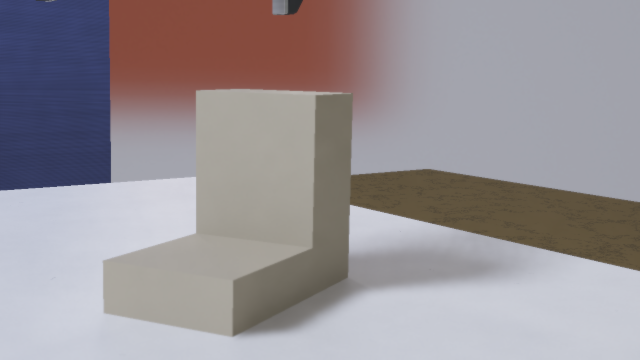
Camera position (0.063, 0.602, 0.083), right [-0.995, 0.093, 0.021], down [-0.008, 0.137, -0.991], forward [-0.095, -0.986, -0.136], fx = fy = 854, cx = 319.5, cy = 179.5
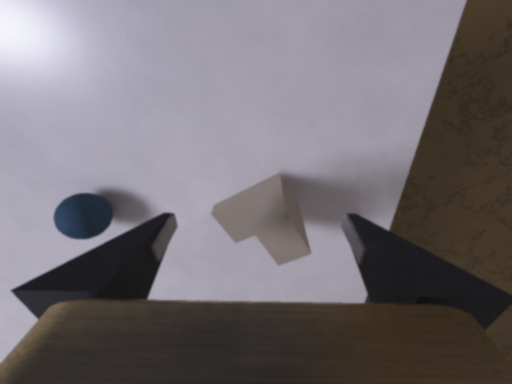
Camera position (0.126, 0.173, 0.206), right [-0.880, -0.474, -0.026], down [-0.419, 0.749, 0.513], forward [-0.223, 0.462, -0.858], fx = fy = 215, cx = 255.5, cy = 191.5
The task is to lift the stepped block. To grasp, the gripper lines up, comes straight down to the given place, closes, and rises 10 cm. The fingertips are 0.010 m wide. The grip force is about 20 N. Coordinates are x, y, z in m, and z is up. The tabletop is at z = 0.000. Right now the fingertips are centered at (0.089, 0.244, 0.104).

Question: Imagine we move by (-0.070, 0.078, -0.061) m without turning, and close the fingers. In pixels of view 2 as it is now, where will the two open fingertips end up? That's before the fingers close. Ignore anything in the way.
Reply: (236, 259) and (328, 260)

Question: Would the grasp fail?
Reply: Yes

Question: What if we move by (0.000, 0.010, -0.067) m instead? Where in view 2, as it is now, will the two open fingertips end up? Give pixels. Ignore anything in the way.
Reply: (198, 180) and (310, 180)

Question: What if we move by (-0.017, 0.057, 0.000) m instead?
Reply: (175, 281) and (309, 282)

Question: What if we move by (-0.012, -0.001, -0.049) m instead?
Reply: (211, 186) and (334, 186)
